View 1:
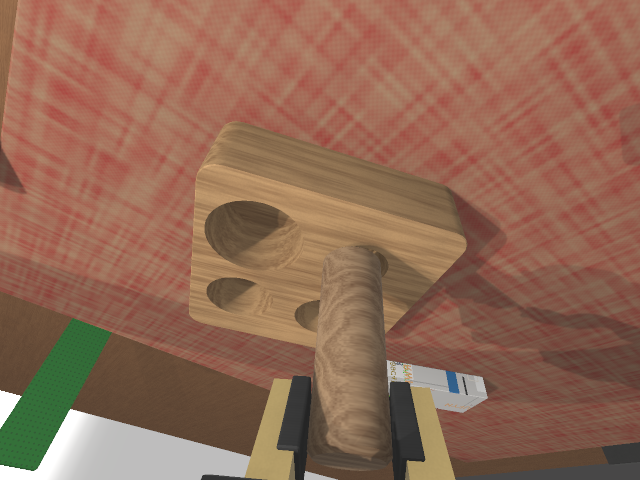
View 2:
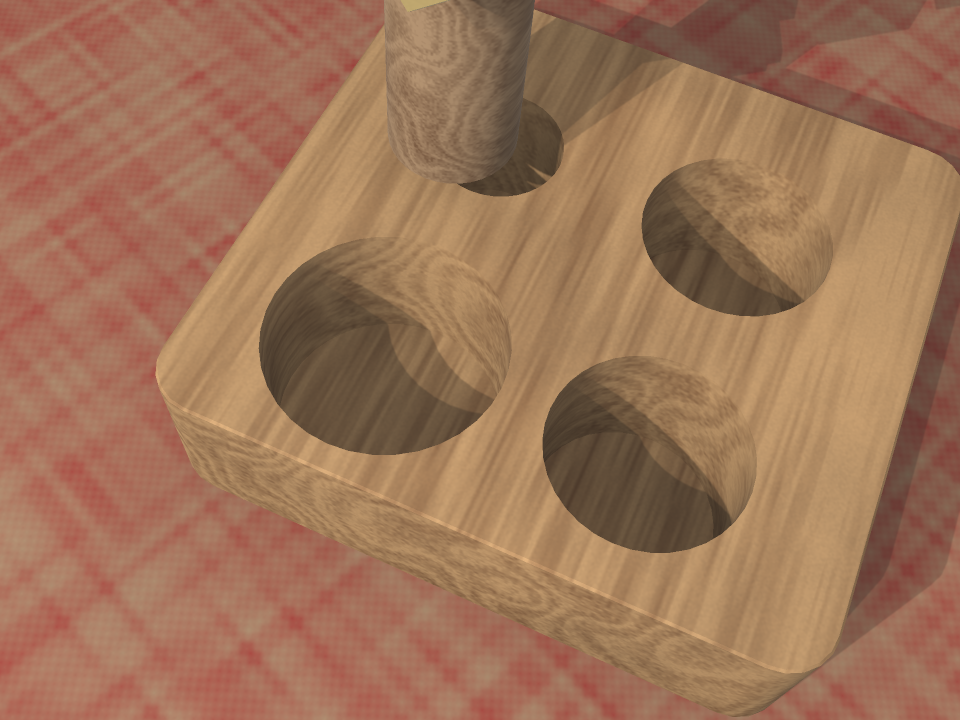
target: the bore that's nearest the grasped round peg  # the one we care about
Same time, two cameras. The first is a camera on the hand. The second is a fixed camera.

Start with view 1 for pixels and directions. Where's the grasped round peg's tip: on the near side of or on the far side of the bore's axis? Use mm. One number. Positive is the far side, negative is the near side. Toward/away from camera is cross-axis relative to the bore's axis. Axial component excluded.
-10.4
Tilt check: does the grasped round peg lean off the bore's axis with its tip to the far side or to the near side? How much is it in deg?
0°
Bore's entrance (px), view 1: (359, 266)
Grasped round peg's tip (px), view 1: (351, 262)
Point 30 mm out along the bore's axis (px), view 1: (360, 315)
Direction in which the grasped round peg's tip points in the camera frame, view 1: [0.09, -0.71, 0.69]
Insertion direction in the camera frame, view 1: [0.09, -0.71, 0.69]
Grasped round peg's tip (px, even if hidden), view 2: (452, 137)
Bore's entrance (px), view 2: (498, 143)
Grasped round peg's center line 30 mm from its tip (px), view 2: (457, 39)
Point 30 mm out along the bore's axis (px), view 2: (507, 48)
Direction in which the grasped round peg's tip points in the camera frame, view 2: [-0.05, 0.49, 0.87]
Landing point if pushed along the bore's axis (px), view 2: (451, 154)
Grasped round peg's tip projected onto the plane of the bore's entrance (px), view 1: (351, 254)
